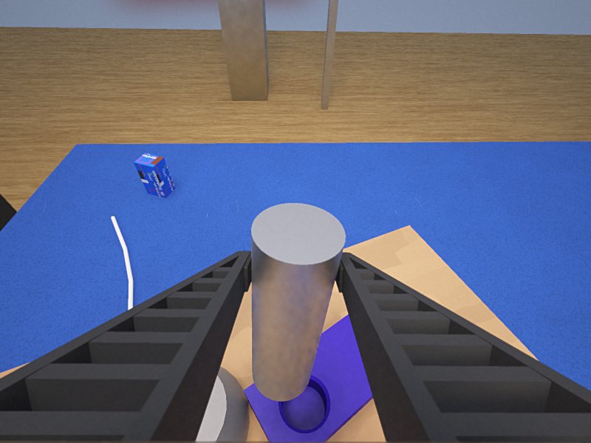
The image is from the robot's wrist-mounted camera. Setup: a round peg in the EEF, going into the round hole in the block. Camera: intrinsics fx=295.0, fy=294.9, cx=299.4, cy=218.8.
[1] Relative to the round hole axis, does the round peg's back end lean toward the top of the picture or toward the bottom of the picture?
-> up

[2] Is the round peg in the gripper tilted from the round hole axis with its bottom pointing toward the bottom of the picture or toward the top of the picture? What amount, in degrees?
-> 8 deg down

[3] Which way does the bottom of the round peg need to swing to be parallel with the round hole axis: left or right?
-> right

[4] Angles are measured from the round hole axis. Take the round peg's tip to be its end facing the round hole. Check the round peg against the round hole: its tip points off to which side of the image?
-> Left

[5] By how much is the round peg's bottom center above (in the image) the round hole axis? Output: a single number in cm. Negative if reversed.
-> 0.01
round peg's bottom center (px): (281, 369)
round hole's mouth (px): (304, 401)
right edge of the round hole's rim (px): (327, 401)
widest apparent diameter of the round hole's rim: 52 px
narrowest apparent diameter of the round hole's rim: 45 px
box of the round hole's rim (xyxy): [281, 377, 327, 429]
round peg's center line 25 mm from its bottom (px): (285, 341)
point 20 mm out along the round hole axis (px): (305, 393)
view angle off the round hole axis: 12 deg
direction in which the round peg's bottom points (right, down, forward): [-0.10, 0.79, 0.61]

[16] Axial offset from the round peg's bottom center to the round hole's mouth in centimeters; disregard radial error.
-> Hard to tell from nearly end-on: roughly 5.70 to 8.10 cm. A side view would settle it.
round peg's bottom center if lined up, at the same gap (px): (308, 369)
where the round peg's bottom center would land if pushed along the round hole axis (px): (283, 401)
